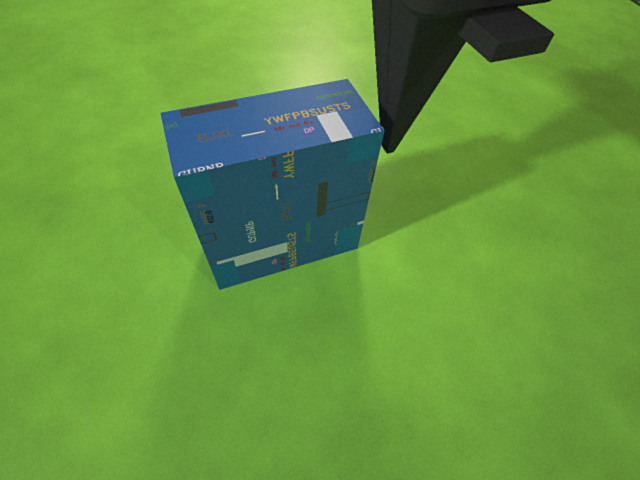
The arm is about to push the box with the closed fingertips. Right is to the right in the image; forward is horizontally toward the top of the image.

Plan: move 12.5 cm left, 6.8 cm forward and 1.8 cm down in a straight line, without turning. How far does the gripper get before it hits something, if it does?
About 1.6 cm
